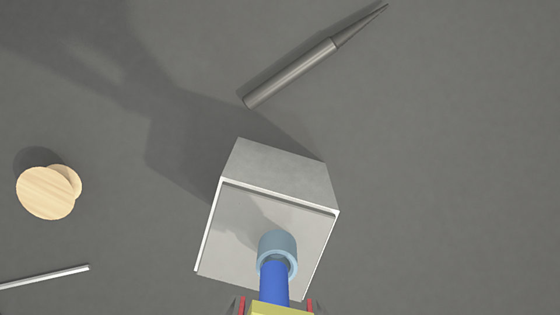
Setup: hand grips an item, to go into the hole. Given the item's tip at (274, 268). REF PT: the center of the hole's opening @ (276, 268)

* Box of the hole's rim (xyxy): [262, 256, 290, 280]
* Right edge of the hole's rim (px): (290, 268)
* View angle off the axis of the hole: 36°
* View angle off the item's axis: 42°
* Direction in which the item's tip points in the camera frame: [-0.02, -0.42, 0.91]
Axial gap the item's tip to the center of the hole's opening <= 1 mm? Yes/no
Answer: Yes
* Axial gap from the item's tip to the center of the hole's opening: 0.6 mm
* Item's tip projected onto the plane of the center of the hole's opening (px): (274, 267)
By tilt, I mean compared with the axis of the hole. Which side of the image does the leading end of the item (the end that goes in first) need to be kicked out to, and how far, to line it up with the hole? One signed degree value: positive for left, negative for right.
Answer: -2°
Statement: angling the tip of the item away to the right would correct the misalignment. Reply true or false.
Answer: true
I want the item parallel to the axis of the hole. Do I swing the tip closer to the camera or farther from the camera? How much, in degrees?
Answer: Farther, 6°
